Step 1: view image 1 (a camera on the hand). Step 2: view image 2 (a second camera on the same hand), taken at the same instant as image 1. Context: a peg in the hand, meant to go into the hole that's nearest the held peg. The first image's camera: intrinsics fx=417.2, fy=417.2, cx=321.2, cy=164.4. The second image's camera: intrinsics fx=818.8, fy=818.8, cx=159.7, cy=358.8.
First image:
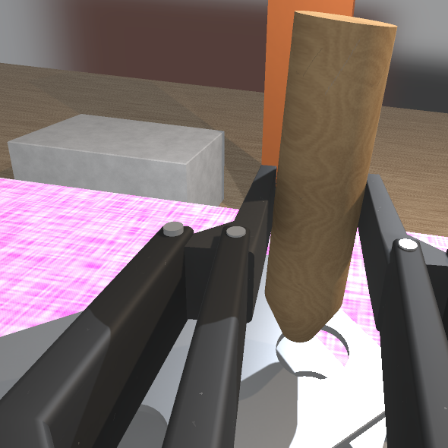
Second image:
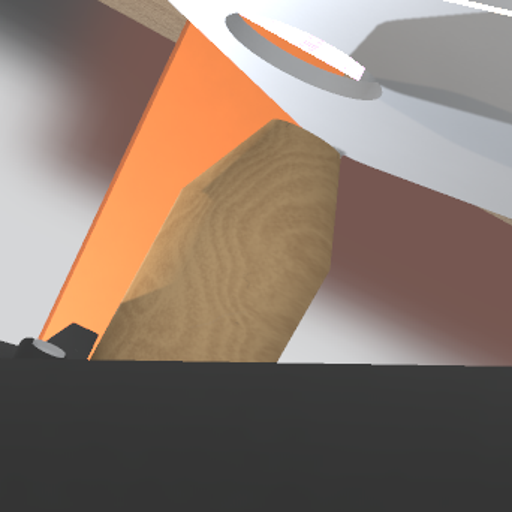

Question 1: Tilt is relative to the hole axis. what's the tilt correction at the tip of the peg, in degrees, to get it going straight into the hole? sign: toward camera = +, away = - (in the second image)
+2°
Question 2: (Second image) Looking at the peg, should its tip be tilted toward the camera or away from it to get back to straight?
toward
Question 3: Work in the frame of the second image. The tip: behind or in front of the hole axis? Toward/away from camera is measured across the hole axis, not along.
In front
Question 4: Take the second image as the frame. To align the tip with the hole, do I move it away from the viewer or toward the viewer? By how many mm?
Away, 2 mm
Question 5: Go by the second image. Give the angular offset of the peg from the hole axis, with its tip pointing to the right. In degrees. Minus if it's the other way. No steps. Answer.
3
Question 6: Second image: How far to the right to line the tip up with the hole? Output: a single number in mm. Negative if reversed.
-7
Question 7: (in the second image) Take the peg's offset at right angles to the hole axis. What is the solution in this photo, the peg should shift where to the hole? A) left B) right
A
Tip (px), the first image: (298, 329)
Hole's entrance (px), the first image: (312, 348)
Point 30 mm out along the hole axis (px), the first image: (318, 292)
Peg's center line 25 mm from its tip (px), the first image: (306, 280)
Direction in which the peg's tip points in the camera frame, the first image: [-0.14, 0.91, 0.38]
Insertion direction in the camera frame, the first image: [-0.09, 0.93, 0.36]
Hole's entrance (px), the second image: (302, 58)
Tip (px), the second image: (305, 139)
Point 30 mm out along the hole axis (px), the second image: (229, 206)
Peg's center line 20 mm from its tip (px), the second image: (252, 235)
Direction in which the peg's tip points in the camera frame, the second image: [0.48, -0.87, -0.12]
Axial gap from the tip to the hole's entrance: 13 mm
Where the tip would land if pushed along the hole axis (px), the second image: (338, 73)
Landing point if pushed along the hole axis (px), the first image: (296, 352)
